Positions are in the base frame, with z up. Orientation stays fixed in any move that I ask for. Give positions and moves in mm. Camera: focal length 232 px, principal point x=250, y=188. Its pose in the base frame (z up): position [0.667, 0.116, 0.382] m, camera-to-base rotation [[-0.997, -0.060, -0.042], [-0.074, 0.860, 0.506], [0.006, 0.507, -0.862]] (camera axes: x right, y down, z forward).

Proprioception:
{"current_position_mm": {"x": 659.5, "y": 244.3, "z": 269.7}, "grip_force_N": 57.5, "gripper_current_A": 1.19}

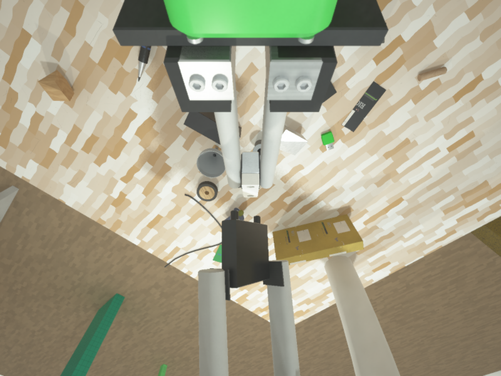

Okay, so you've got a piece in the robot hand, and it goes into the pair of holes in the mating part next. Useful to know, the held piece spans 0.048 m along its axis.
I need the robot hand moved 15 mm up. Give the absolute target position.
{"x": 659.5, "y": 244.3, "z": 284.7}
